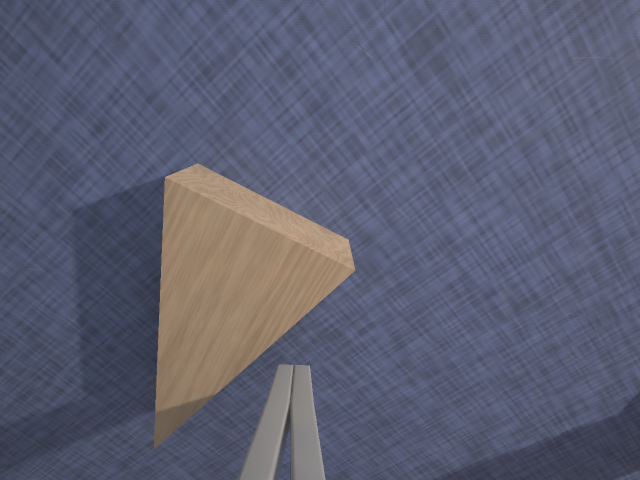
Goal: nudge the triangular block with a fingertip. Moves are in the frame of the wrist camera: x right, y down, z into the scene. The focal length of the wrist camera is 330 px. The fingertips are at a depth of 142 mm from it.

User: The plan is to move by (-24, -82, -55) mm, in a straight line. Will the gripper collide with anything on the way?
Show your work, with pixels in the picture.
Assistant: Path of the gripper's tip: (293, 377) to (187, 153)
Height above the table: 25 mm to 47 mm
After 13 mm, a finger hits the triangular block at (266, 349).
Answer: Yes

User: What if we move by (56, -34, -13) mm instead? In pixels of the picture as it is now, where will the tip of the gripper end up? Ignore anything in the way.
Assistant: (433, 304)

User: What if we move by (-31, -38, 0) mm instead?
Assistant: (221, 290)

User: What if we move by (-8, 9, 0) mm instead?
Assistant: (275, 399)

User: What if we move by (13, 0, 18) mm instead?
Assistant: (323, 361)

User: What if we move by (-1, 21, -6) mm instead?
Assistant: (289, 435)

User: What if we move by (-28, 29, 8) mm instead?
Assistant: (232, 434)
